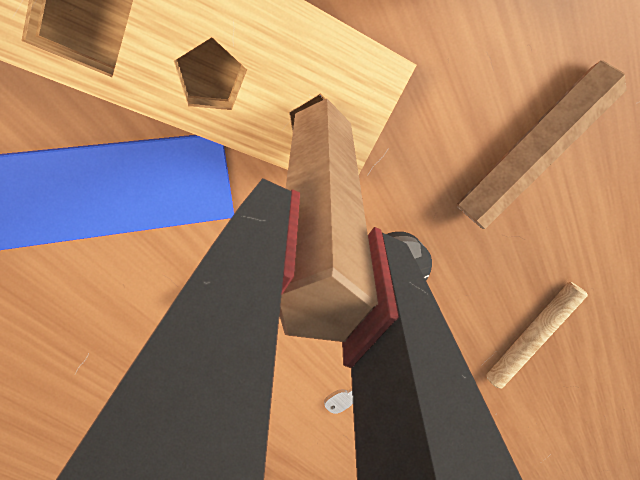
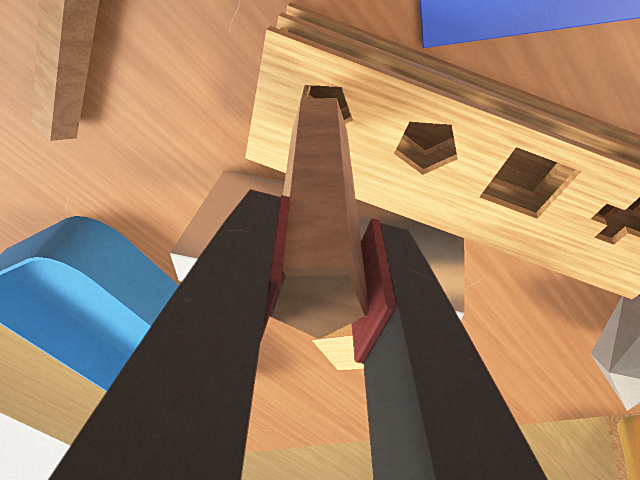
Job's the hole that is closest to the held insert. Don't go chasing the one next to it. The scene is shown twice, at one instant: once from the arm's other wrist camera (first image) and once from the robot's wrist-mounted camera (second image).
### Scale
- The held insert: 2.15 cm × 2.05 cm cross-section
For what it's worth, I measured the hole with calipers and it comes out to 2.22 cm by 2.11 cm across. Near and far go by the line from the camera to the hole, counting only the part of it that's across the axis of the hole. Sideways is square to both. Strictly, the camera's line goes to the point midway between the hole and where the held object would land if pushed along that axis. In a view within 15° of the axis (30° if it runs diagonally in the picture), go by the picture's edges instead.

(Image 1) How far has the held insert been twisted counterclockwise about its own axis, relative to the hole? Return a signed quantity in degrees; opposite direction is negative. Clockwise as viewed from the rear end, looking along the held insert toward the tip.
-1
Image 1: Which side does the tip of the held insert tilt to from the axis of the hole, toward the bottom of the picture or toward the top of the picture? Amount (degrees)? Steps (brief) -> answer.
Tip at [321, 126]
50 mm back along its center line: [322, 191]
If it were straight, that would be at [365, 172]
The difference has a component of 17.2 px toward the bottom of the picture
At about 3.19 px/mm, that's 17.2 / 3.19 = 5.4 mm
Its rear end leans asin(5.4 / 50) = 6° that way, so its tip points toward the top of the picture
Final answer: 6° up
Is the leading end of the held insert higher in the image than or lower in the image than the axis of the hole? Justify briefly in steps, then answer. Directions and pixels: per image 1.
Tip at [321, 126], hole at [315, 124]
Gap along the axis ≈ 7.1 mm
Pushed straight in, it lands at [317, 121]
Its miss has a component of 2.8 px toward the top of the picture
Scale that way ≈ 2.5 px/mm
Offset = 2.8 / 2.5 = 1.1 mm
Final answer: Higher
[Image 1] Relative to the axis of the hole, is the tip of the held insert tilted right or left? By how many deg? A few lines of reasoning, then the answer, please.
Tip at [321, 126]
50 mm back along its center line: [322, 191]
If it were straight, that would be at [365, 172]
The difference has a component of 40.9 px left
At about 3.3 px/mm, that's 40.9 / 3.3 = 12.4 mm
Its rear end leans asin(12.4 / 50) = 14° that way, so its tip points right
Final answer: 14° right
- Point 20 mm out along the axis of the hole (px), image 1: [329, 138]
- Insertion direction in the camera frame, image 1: [-0.25, -0.49, 0.83]
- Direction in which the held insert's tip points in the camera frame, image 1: [0.00, -0.60, 0.80]
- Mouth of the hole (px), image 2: [324, 109]
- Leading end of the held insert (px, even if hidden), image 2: [319, 121]
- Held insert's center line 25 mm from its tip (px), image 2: [318, 148]
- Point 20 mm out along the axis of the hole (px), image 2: [312, 136]
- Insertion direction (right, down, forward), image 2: [0.22, -0.70, 0.68]
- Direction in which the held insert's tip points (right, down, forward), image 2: [0.00, -0.60, 0.80]
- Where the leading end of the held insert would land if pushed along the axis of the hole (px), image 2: [323, 112]
